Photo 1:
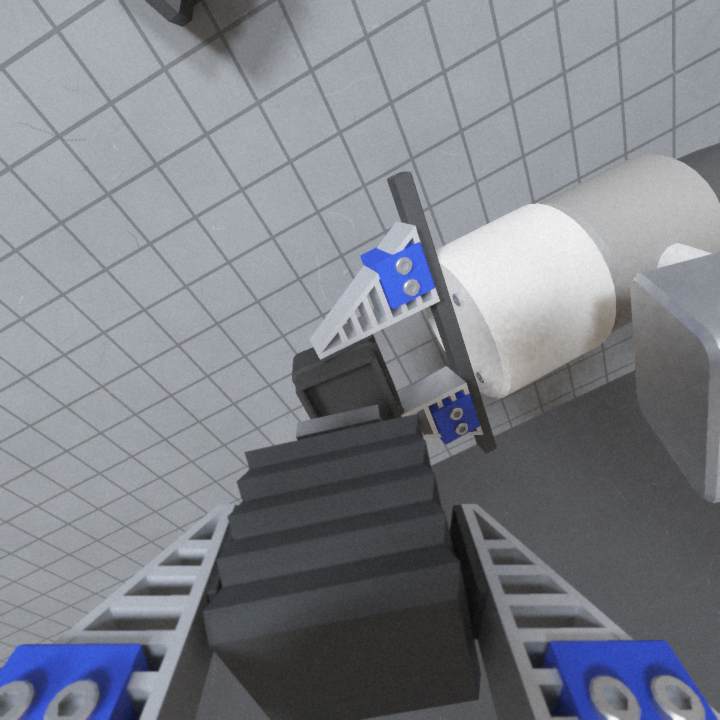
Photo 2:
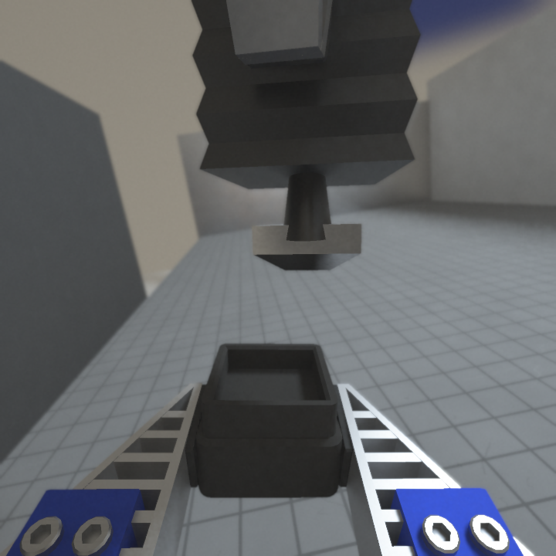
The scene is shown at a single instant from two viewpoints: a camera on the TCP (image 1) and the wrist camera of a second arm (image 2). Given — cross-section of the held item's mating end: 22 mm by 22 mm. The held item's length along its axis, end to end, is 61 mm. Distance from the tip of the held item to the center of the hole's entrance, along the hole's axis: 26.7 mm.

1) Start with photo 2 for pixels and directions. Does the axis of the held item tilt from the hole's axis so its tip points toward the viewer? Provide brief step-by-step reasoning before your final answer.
If it were straight, the held item would be seen about 78° from end-on
It's seen about 82° from end-on
Its rear end leans 82 - 78 = 4° away from the viewer, so its tip points toward the viewer
Answer: yes

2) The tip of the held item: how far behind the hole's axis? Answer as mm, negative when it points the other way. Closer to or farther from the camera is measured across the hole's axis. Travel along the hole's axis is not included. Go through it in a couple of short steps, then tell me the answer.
Photo 2: tip at (308, 267), hole at (270, 368)
Photo 1: tip at (347, 433), hole at (350, 406)
Let g be the gap along the axis, d the offset away from photo 2's camera, and s the offset to the right in photo 2
s ≈ 8.7 mm
In photo 2 it looks 23.3 mm out along the axis: 0.87 g + 0.49 d - 0.03 s = 23.3
In photo 1 it looks -2.3 mm across the axis (right is positive): -0.98 d - 0.19 s = -2.3
Solving: g = 26.7 mm, d = 0.7 mm
Answer: 0.7

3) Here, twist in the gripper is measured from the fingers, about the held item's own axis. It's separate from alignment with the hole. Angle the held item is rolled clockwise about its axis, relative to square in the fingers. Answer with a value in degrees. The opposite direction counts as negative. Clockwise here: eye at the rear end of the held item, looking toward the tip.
-14

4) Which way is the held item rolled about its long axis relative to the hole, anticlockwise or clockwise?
clockwise
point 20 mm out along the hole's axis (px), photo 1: (356, 441)
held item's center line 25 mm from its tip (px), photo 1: (350, 503)
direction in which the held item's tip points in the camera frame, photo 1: [-0.05, -0.51, 0.86]
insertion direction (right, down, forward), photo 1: [-0.11, -0.45, 0.89]
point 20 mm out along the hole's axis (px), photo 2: (271, 294)
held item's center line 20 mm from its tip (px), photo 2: (307, 180)
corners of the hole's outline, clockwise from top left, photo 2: (227, 346), (313, 347), (326, 398), (212, 397)
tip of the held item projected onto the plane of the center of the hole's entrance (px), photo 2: (304, 368)
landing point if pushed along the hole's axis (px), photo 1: (340, 386)
